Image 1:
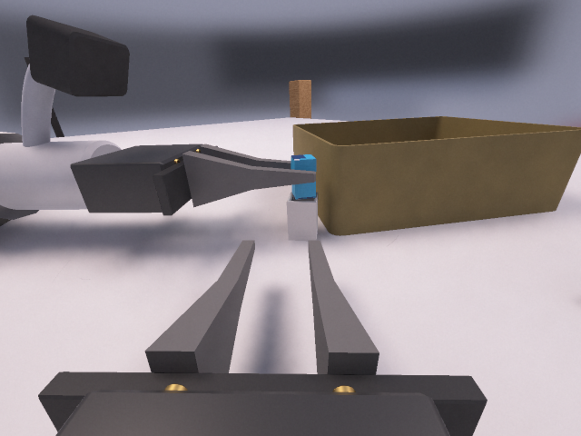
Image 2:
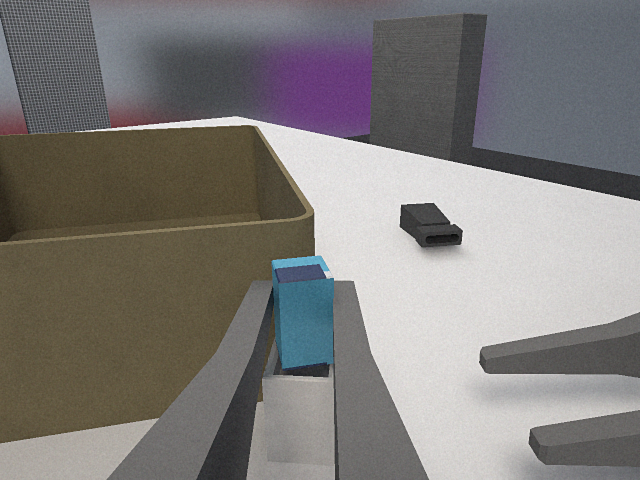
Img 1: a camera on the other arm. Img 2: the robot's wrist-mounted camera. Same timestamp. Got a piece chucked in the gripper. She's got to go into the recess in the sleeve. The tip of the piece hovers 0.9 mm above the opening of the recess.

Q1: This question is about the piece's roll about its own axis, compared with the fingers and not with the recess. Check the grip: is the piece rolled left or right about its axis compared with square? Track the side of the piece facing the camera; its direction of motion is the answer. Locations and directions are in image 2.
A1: right
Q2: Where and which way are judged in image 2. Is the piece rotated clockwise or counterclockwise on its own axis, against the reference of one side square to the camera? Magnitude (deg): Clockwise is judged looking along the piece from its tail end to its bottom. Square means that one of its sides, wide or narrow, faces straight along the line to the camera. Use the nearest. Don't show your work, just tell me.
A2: 9.9 deg counterclockwise
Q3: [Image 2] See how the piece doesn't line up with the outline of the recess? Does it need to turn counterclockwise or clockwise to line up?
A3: clockwise
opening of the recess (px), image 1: (302,196)
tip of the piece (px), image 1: (303,195)
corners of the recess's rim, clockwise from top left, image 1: (293,192), (314,193), (312,200), (290,200)
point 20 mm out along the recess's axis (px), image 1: (302,169)
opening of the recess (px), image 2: (303,356)
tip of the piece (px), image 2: (303,353)
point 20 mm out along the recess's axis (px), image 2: (302,296)
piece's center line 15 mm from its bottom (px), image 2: (302,308)
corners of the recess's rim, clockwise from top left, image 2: (281,340), (331,342), (328,375), (272,372)
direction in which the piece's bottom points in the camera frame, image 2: [0.01, 0.93, 0.37]
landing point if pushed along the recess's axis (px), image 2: (303,355)
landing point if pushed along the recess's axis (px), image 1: (303,196)
